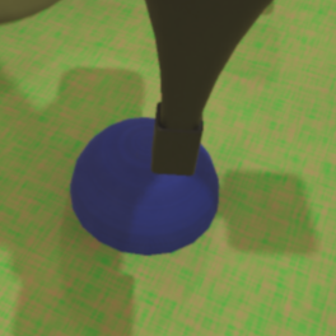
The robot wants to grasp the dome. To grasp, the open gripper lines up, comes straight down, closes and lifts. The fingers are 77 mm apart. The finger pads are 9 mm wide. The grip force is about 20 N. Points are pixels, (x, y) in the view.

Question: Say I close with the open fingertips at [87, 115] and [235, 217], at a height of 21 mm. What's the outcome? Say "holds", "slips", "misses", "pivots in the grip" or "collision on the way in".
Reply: slips
